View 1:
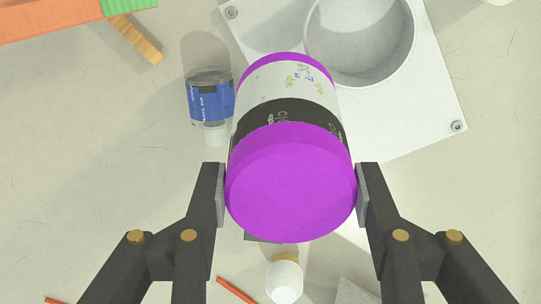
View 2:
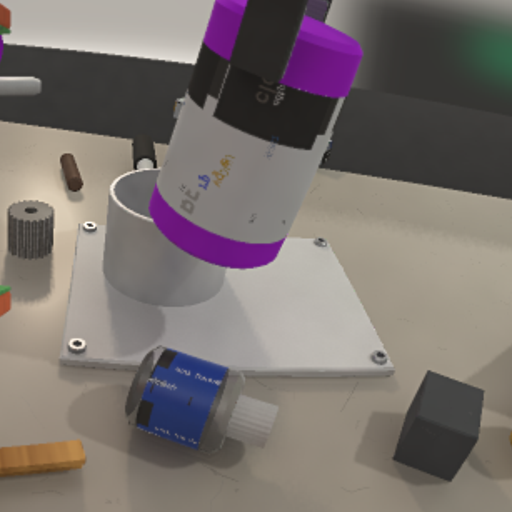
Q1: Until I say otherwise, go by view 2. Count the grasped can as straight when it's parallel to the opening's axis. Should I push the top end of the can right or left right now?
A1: Left
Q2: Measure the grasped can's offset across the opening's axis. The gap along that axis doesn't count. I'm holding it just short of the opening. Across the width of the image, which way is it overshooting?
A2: To the right.
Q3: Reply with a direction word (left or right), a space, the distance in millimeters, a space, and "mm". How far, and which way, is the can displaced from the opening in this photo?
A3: right 15.5 mm
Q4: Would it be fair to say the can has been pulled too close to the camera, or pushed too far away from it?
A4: pulled
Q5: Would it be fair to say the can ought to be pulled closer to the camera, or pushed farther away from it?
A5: pushed
